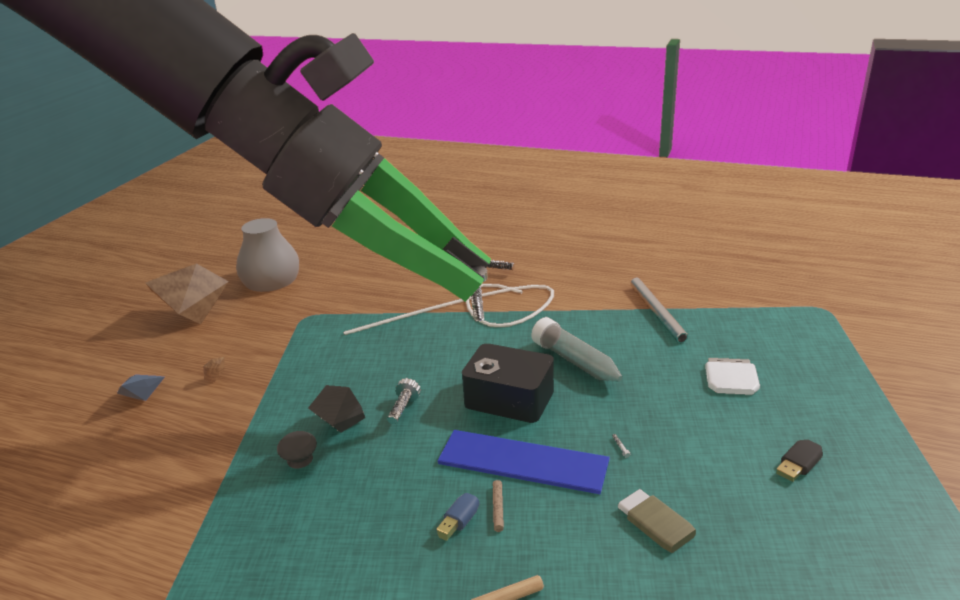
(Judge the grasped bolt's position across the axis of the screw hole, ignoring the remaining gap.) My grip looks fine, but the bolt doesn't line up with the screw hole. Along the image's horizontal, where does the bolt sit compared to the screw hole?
To the left of it.
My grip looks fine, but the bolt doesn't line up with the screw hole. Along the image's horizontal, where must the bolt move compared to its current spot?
To the right of it.
